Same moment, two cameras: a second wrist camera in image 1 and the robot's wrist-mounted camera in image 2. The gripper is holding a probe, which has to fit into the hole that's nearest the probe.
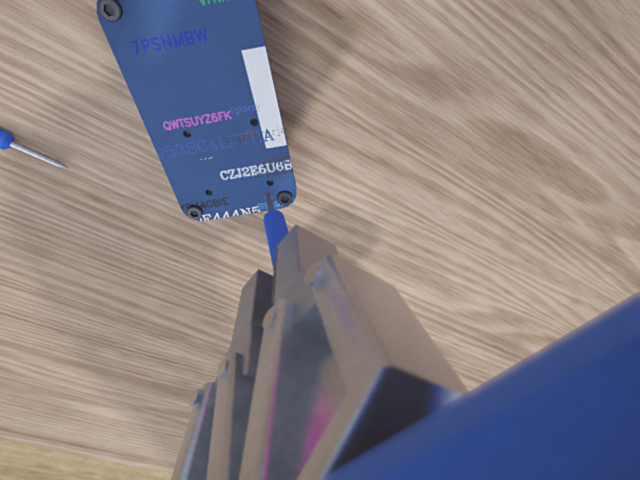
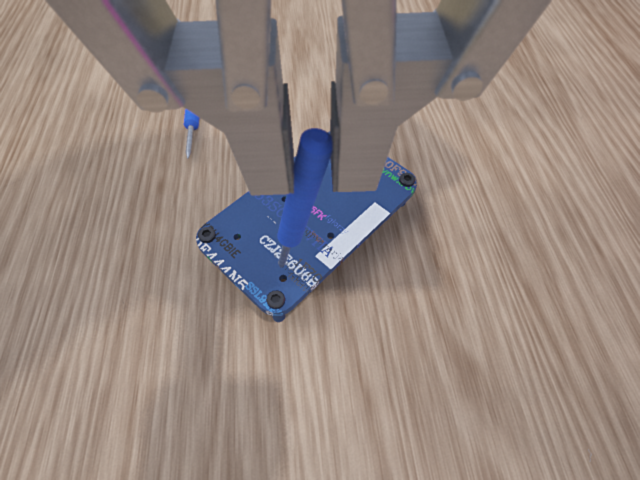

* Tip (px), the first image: (266, 191)
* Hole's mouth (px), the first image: (269, 182)
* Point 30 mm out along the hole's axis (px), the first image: (265, 224)
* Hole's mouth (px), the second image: (283, 278)
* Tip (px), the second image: (280, 267)
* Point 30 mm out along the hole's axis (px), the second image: (276, 234)
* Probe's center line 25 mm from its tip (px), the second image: (290, 234)
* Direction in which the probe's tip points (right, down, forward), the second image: [-0.19, 0.46, 0.87]
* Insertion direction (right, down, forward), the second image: [0.00, 0.53, 0.85]
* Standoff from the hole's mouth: 7.3 mm
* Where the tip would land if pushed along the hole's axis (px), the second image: (281, 276)
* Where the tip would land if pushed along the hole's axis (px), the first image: (268, 182)
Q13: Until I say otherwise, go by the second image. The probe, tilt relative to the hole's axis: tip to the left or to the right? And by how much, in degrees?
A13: 9.9 deg left
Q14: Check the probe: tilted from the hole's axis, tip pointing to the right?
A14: No
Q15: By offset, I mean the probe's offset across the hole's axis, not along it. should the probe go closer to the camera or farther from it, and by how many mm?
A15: closer to the camera, 0.7 mm
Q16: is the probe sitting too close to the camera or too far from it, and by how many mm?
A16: too far from the camera, 0.7 mm
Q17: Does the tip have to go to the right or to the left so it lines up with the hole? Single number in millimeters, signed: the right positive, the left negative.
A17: 0.3
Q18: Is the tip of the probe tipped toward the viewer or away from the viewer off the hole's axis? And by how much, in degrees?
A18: 5.7 deg away
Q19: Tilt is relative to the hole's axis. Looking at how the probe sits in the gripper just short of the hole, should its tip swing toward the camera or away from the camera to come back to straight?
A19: Its tip should swing 5.7° toward the camera.
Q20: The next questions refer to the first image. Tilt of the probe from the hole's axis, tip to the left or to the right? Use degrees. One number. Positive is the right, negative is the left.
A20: -8.4
